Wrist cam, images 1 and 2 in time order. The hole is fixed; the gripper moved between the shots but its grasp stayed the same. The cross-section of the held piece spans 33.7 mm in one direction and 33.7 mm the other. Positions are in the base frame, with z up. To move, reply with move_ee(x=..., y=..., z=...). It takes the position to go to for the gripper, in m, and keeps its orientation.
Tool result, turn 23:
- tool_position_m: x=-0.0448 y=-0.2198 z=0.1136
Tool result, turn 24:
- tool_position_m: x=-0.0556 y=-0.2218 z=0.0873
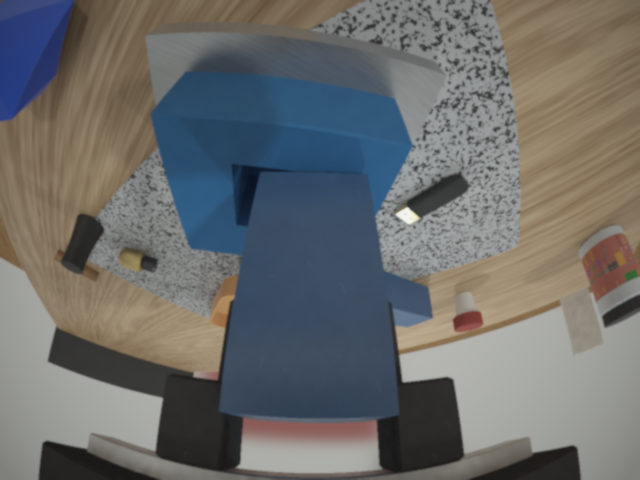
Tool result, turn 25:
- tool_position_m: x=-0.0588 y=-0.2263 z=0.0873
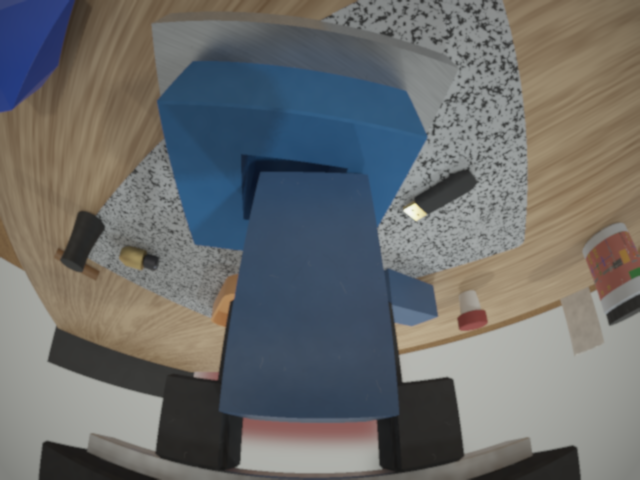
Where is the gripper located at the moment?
x=-0.0588 y=-0.2263 z=0.0873

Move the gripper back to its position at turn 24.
move_ee(x=-0.0556, y=-0.2218, z=0.0873)

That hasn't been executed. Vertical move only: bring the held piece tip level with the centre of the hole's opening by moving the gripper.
move_ee(x=-0.0588, y=-0.2263, z=0.0836)
